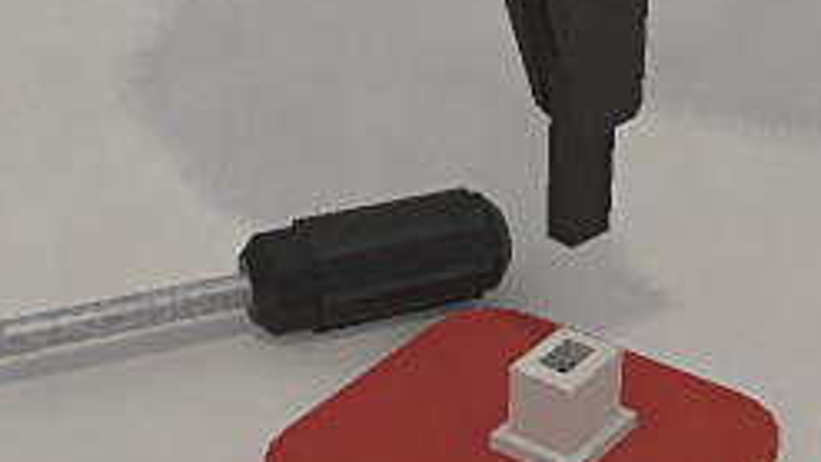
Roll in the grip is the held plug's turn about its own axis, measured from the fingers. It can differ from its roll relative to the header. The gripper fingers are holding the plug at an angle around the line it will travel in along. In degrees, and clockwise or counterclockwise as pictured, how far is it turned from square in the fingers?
10 degrees, counterclockwise

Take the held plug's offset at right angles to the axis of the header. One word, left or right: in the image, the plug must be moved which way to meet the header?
left

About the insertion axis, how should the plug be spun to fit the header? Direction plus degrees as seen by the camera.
CCW 10°

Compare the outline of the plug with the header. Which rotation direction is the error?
Clockwise
